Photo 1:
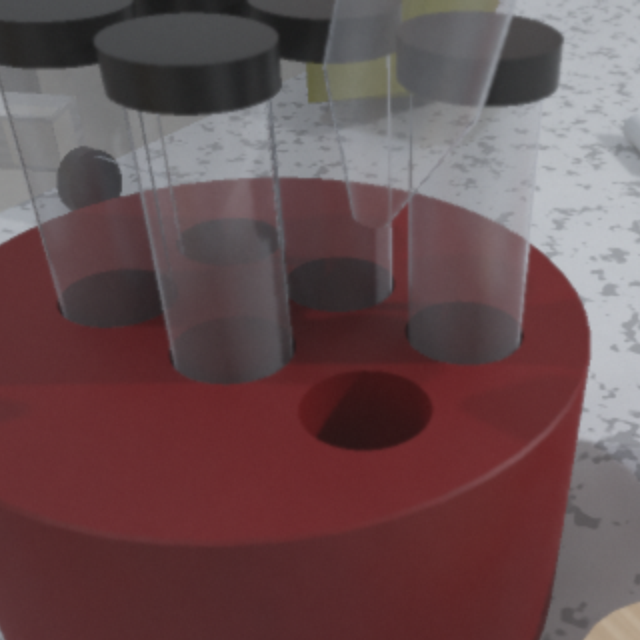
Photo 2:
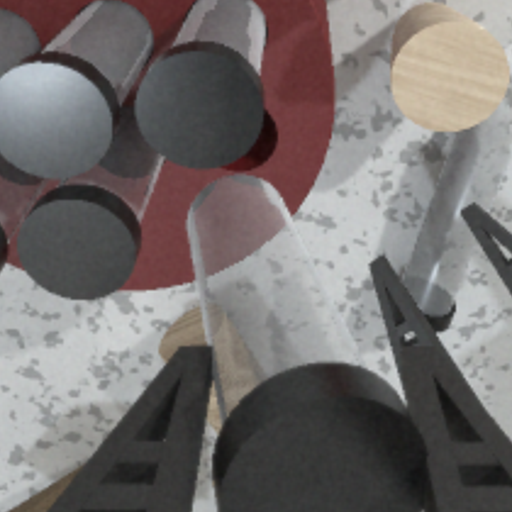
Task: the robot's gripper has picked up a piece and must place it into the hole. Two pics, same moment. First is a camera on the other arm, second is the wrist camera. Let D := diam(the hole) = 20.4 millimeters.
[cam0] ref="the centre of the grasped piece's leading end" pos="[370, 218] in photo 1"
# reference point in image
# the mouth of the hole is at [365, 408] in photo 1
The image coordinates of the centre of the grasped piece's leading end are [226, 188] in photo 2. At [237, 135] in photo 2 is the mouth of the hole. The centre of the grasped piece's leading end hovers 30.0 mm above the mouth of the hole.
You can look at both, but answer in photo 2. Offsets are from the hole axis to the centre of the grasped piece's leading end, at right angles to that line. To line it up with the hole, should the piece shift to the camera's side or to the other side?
the other side
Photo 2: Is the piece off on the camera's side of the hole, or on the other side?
the camera's side
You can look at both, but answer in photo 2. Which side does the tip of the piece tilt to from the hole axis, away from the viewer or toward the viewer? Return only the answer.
away
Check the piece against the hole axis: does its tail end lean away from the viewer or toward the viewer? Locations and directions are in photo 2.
toward
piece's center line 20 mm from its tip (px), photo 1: [409, 66]
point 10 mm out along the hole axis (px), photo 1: [363, 352]
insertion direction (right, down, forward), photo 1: [-0.04, 0.75, 0.66]
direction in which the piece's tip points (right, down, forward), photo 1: [-0.29, 0.69, 0.66]
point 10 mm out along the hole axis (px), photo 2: [233, 153]
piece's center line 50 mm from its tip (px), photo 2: [267, 313]
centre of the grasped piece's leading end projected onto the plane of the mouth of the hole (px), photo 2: [237, 128]
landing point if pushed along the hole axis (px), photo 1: [375, 402]
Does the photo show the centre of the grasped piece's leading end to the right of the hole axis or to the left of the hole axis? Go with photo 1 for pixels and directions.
right
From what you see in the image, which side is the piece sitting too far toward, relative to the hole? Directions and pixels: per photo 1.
The right
